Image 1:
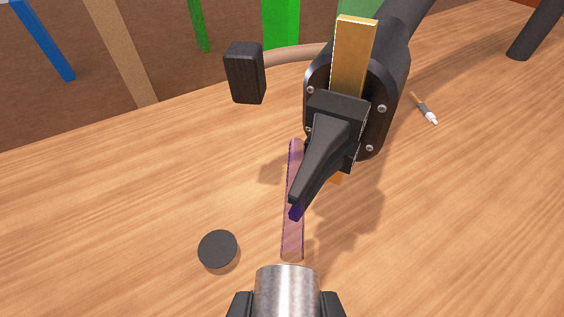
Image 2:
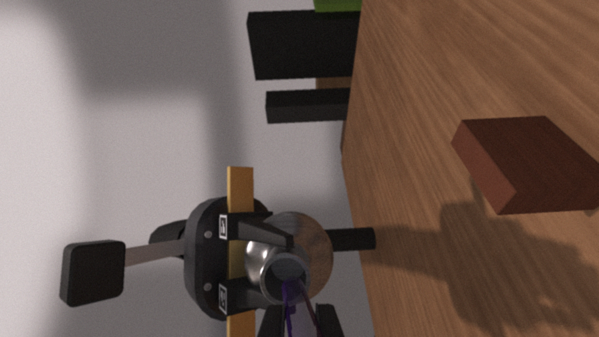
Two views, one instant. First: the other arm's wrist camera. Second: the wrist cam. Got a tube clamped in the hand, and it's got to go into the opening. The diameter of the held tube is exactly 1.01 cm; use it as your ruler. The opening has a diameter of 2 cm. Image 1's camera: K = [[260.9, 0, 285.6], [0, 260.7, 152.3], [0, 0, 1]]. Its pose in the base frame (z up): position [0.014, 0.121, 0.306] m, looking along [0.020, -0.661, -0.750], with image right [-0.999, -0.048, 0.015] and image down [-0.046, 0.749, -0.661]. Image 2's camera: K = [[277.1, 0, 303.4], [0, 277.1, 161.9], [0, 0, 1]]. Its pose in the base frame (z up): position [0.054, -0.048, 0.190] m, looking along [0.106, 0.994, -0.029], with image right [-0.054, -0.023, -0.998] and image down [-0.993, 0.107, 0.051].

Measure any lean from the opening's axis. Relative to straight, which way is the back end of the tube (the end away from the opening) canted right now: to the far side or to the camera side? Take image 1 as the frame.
Far side

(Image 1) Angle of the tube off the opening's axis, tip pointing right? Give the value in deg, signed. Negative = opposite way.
-1

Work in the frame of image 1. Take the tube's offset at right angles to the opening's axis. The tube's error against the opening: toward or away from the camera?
Away
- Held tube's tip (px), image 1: (291, 257)
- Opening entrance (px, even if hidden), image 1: (287, 274)
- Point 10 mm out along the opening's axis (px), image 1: (288, 248)
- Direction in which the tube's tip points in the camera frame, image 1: [-0.06, 0.68, -0.74]
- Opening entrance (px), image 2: (285, 279)
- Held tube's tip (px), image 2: (292, 288)
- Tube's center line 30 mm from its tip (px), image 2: (300, 319)
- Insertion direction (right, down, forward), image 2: [-0.02, 0.11, 0.99]
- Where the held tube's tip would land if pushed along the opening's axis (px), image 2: (293, 282)
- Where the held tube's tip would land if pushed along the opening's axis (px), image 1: (291, 277)

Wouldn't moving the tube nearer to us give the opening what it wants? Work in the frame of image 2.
Yes

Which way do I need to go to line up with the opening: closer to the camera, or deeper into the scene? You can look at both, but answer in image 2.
Closer to the camera.
